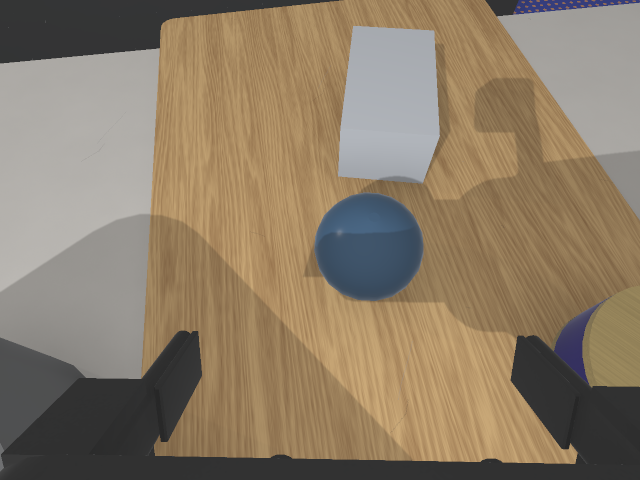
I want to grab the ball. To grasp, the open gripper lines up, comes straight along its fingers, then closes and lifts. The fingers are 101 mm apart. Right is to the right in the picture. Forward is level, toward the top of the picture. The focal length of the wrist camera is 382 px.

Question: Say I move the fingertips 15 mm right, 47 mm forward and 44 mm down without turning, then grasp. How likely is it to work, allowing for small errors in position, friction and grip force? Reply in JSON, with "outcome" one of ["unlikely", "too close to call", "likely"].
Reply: {"outcome": "unlikely"}

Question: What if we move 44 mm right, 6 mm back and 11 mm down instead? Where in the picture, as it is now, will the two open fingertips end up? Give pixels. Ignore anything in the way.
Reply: [335, 377] and [633, 381]

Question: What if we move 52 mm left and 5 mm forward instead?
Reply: [47, 337] and [350, 341]

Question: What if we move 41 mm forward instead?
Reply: [217, 243] and [485, 245]

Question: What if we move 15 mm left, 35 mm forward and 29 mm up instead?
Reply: [143, 213] and [477, 215]
